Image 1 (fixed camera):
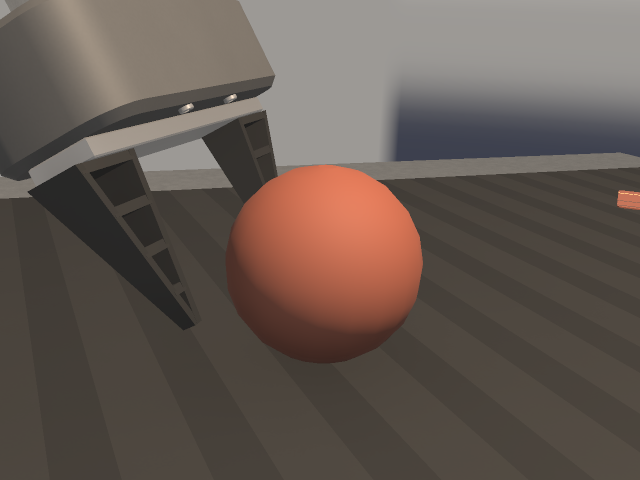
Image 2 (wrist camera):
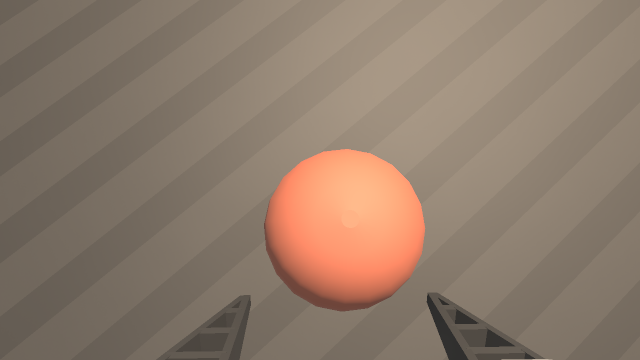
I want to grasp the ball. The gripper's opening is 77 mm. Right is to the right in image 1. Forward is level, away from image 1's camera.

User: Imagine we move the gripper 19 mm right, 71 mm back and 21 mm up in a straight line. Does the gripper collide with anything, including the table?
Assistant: Yes.
